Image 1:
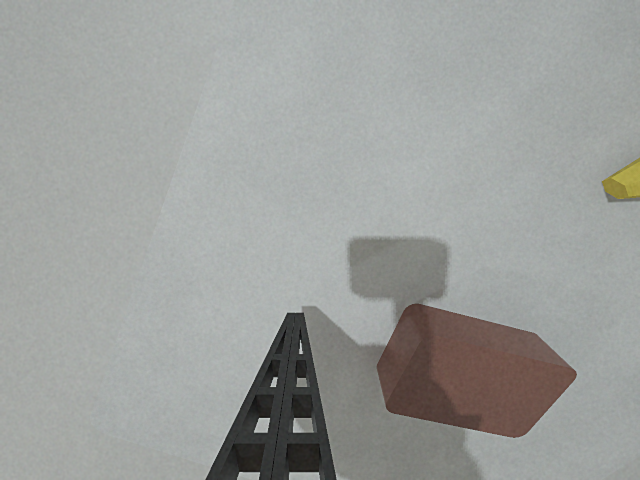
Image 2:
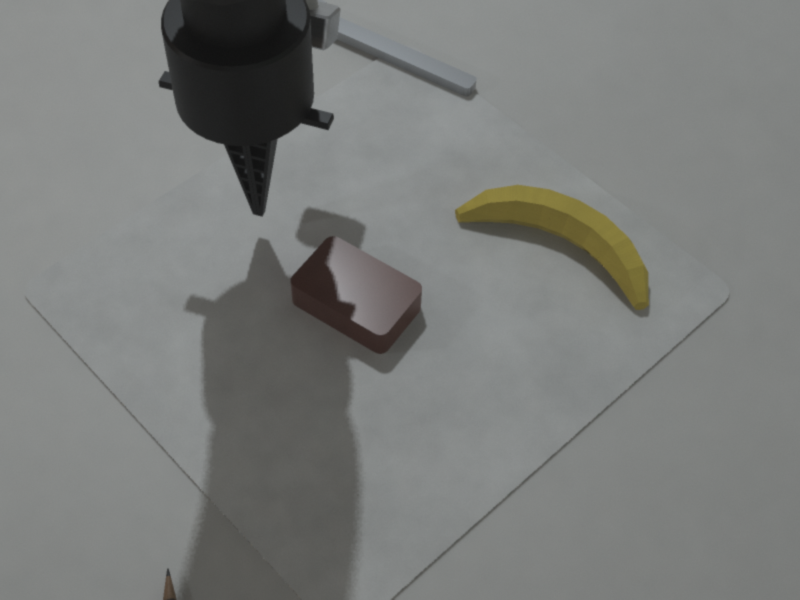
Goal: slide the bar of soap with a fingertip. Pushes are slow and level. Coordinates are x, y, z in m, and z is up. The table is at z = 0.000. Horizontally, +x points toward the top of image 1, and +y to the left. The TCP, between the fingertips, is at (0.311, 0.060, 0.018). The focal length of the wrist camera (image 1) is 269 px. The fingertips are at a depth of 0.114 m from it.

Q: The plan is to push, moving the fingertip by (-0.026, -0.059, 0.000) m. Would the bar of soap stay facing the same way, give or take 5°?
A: Yes
